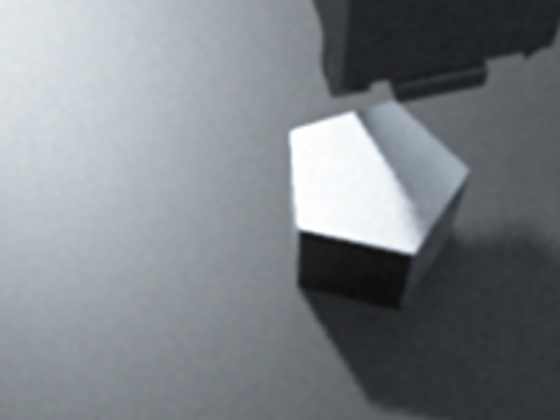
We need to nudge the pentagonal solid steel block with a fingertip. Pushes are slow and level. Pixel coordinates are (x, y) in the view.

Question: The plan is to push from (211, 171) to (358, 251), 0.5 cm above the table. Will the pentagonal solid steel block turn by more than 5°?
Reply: Yes
